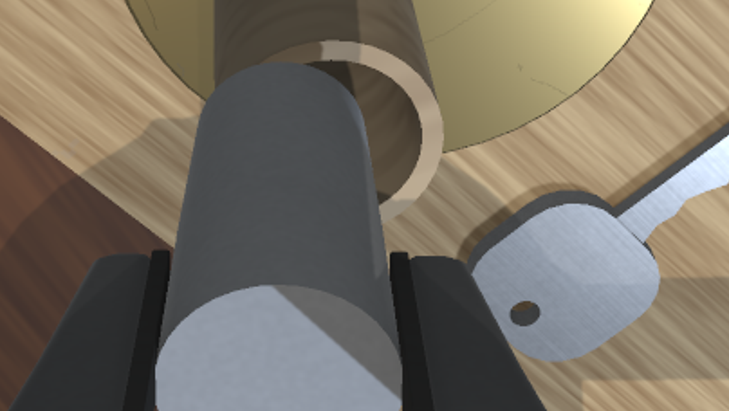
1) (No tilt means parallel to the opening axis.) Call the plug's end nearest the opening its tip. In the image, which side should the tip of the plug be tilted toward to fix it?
Left
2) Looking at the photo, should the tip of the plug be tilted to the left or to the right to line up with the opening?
To the left.
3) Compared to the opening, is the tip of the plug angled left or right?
Right.
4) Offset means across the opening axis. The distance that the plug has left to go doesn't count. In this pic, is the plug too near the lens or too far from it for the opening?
Too near
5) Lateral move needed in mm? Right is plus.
4.3 mm
